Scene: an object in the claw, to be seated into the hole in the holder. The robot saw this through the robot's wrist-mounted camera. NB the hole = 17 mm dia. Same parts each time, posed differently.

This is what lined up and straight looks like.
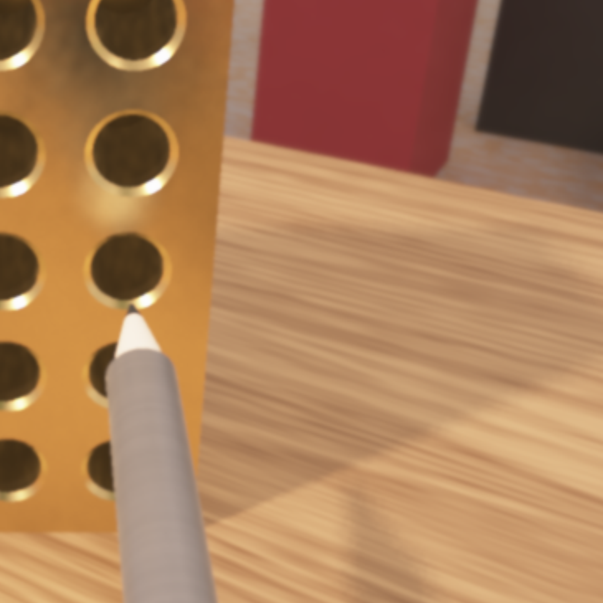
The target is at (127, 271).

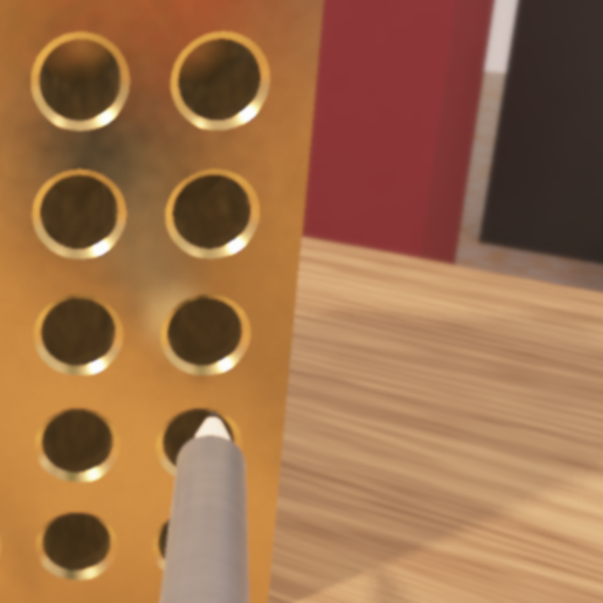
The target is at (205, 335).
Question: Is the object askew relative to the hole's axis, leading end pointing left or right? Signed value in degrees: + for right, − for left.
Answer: 7

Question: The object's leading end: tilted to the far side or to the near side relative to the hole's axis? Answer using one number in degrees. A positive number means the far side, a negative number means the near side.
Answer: 10

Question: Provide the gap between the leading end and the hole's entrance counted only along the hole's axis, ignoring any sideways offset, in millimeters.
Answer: 8.9 mm

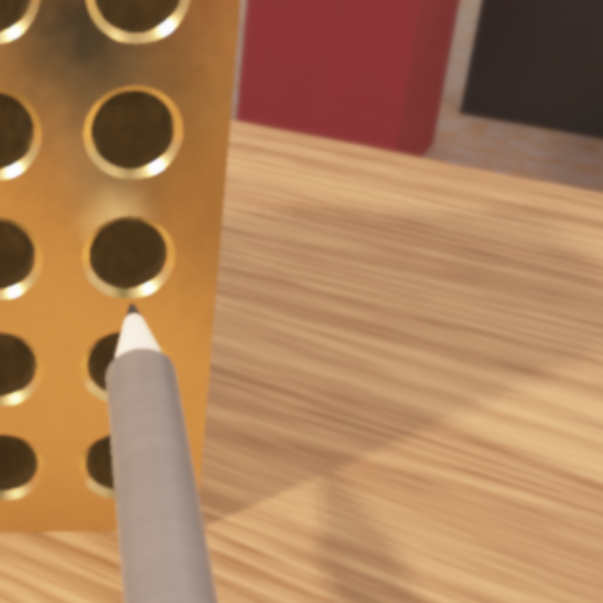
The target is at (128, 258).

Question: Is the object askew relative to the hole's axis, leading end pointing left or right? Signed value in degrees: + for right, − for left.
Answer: 1

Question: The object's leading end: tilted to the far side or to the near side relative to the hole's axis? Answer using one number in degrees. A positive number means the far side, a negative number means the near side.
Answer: 1

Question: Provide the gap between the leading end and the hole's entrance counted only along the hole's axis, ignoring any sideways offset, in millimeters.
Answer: 5.7 mm

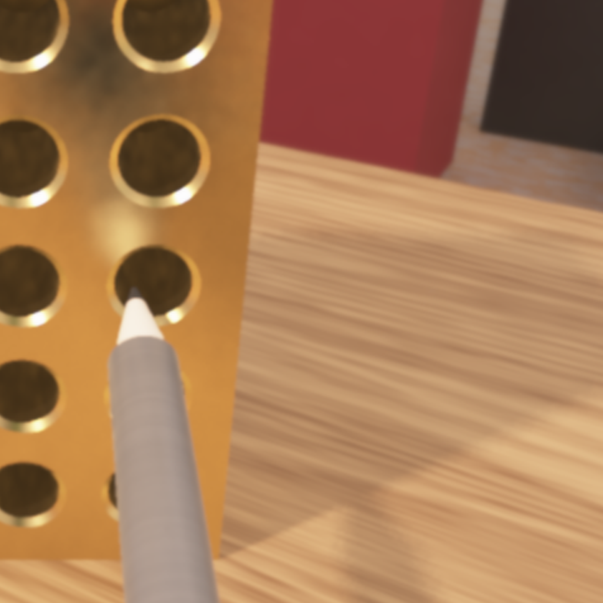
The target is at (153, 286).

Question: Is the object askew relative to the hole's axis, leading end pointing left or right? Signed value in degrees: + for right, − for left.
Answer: 1

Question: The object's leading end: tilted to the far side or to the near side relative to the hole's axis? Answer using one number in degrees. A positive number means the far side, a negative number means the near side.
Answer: -2

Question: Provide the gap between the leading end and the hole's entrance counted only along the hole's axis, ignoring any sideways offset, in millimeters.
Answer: 1.5 mm

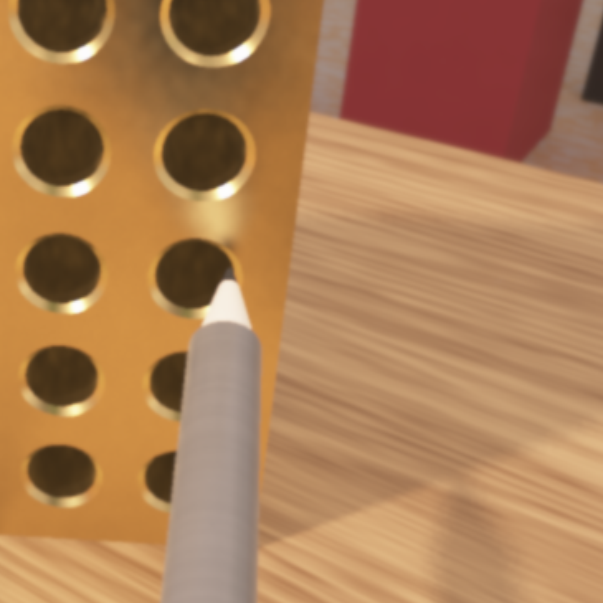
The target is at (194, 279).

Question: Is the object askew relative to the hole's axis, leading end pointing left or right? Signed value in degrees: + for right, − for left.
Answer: 5

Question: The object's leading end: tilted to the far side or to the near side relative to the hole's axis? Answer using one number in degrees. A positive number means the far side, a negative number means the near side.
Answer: -2

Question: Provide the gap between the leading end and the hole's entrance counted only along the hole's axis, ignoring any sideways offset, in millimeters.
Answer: 2.4 mm

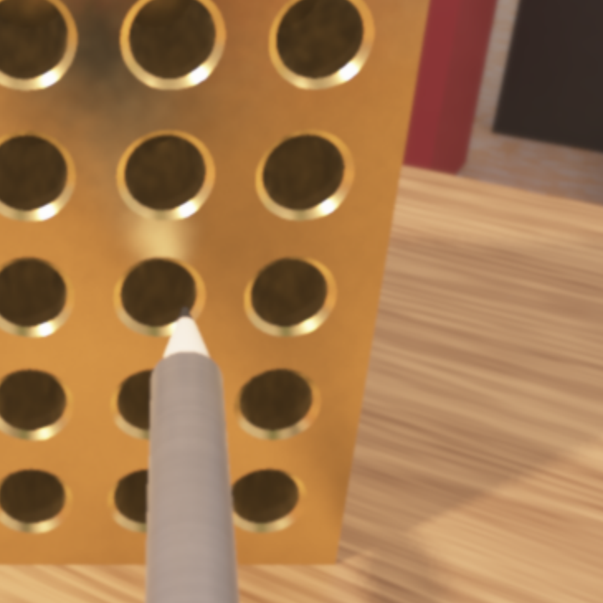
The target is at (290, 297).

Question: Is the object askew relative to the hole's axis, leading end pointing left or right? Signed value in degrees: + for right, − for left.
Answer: 5

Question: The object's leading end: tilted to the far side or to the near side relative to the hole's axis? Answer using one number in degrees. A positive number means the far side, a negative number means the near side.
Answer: 2

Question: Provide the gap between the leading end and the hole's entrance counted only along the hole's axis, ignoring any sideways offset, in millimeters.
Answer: 4.8 mm

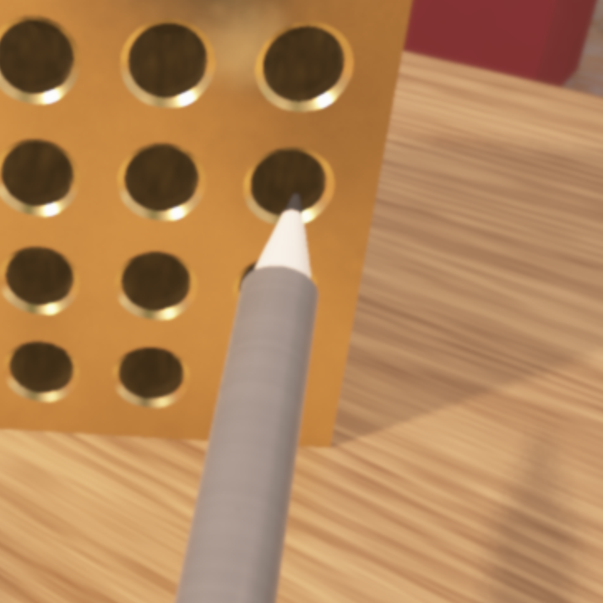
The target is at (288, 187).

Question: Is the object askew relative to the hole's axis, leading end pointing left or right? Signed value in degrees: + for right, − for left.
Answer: 12

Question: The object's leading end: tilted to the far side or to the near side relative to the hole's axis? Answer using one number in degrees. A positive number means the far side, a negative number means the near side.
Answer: -7

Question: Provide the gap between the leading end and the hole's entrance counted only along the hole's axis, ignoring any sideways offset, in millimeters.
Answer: 29.5 mm

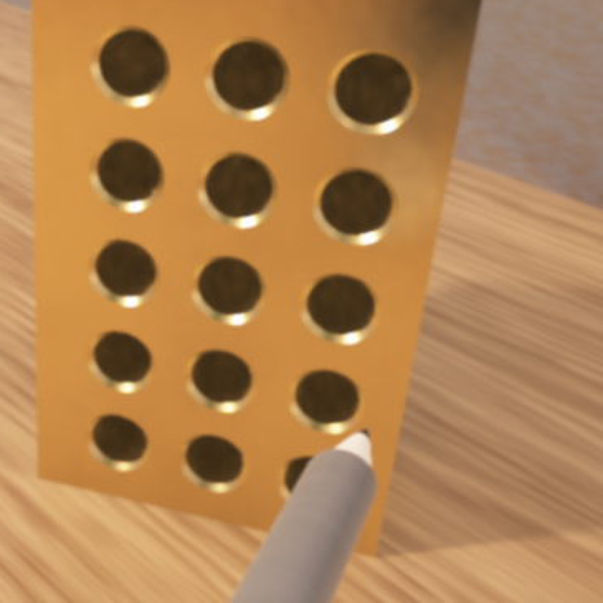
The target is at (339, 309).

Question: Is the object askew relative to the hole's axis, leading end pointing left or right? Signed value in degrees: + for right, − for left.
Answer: 6

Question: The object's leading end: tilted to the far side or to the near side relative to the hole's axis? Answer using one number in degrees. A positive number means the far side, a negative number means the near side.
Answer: 13

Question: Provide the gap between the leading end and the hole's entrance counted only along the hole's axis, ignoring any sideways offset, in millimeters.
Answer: 47.5 mm
